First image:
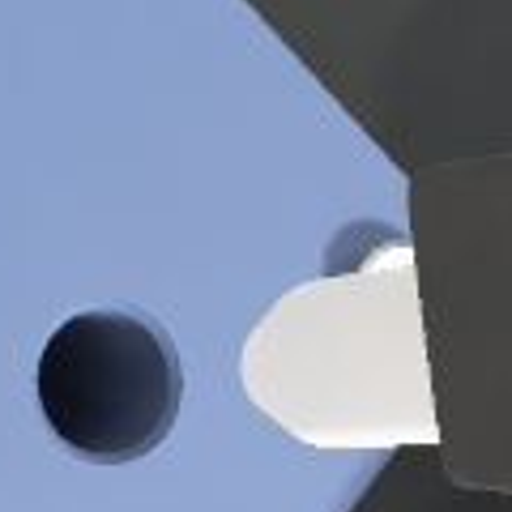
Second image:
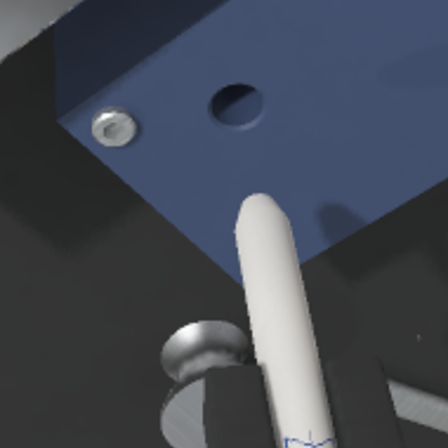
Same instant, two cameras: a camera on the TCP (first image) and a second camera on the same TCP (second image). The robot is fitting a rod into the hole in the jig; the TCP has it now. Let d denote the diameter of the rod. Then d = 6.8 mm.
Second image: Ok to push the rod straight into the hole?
Yes. It's lined up and straight, so slide it straight in.
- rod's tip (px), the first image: (286, 367)
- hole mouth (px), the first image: (107, 381)
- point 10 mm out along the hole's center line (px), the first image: (187, 373)
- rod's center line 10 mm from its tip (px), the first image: (401, 355)
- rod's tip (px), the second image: (258, 206)
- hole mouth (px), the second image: (237, 107)
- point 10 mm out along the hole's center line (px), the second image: (247, 154)
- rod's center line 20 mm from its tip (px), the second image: (281, 324)
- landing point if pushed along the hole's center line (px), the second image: (238, 106)
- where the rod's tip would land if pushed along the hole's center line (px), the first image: (106, 384)
